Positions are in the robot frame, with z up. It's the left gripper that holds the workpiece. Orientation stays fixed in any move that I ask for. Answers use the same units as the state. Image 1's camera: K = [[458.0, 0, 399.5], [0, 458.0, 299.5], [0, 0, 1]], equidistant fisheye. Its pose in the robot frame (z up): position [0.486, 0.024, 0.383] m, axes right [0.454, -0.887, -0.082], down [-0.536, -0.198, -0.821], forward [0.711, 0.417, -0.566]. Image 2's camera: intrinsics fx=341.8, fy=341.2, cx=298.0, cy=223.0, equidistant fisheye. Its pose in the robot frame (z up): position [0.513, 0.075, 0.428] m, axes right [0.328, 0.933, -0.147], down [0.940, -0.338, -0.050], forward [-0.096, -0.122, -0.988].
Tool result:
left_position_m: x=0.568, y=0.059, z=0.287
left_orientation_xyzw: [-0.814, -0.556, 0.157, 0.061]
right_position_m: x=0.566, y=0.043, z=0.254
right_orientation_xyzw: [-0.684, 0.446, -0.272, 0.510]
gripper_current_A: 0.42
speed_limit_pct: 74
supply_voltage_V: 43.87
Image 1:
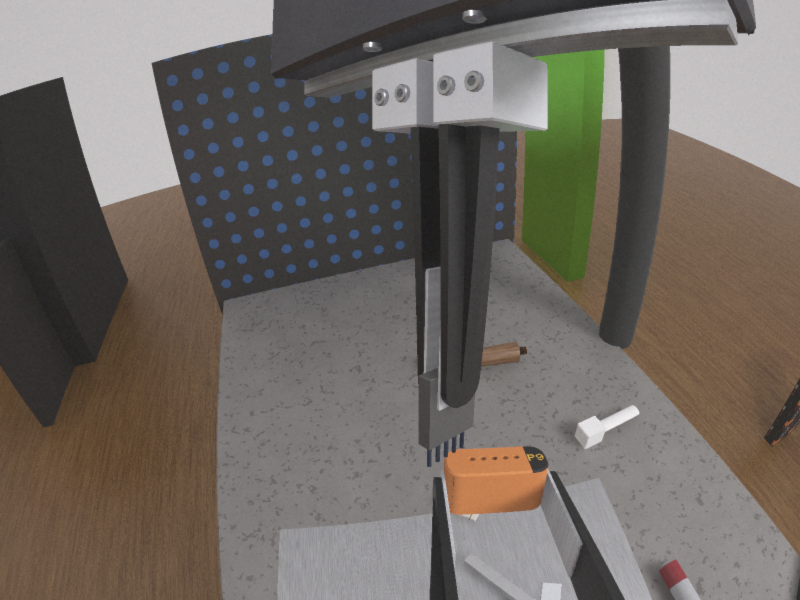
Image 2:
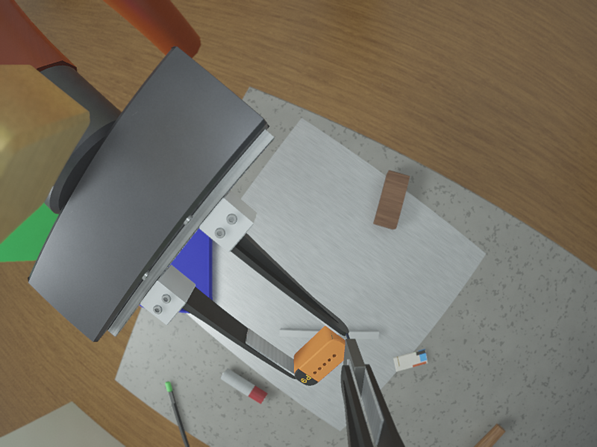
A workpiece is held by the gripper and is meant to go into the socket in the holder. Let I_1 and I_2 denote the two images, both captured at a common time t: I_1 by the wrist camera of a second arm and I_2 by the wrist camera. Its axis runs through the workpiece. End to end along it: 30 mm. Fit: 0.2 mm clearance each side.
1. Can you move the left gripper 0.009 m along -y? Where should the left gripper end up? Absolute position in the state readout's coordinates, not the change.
x=0.568, y=0.050, z=0.287
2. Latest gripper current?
0.42 A
